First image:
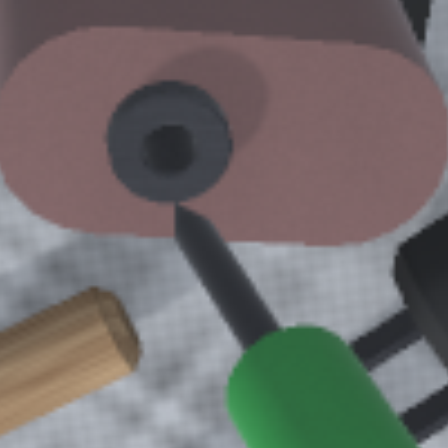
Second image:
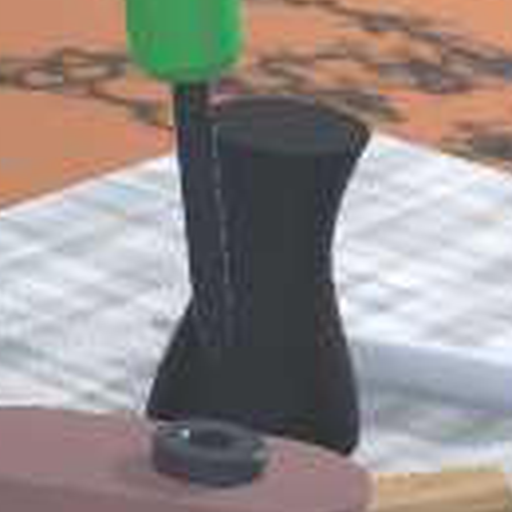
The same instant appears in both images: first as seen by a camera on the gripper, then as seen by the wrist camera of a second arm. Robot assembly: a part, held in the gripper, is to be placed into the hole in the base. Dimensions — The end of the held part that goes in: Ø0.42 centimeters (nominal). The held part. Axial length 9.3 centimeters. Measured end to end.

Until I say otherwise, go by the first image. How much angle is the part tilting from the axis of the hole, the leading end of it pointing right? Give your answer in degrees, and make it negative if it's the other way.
-11
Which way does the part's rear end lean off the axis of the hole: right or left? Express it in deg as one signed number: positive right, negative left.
11
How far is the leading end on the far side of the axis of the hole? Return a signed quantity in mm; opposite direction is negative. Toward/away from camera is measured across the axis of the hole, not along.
2
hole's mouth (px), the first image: [171, 150]
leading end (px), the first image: [177, 205]
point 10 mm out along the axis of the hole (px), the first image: [180, 196]
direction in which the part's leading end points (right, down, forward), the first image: [-0.35, -0.49, 0.80]
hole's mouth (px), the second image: [210, 438]
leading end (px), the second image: [217, 368]
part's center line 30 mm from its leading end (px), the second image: [192, 107]
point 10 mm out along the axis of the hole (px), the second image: [219, 353]
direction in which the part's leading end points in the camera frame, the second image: [0.12, 0.94, 0.31]
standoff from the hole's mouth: 7 mm
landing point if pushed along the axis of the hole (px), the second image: [210, 431]
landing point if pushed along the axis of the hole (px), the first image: [170, 172]
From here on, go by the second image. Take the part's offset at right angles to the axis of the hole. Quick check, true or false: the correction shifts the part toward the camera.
True
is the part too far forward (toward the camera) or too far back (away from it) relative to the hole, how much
too far back, 3 mm
